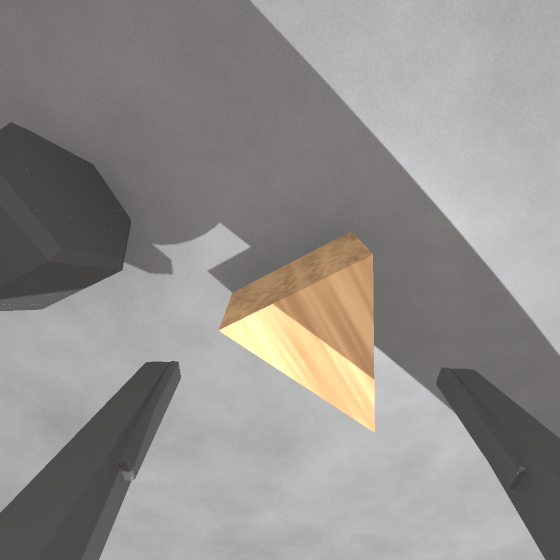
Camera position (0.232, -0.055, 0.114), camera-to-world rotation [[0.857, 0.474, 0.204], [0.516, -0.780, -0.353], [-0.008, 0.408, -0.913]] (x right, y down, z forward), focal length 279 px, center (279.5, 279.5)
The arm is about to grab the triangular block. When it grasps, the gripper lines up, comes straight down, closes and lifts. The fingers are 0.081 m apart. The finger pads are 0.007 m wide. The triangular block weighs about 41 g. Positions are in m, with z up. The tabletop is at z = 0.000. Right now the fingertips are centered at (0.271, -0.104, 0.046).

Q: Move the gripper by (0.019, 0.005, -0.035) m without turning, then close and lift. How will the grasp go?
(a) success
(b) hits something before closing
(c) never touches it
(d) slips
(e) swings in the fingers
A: b

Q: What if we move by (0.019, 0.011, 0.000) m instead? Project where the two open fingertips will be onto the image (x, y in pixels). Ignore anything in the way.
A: (250, 370) and (507, 376)

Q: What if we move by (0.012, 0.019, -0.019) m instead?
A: (249, 308) and (473, 314)
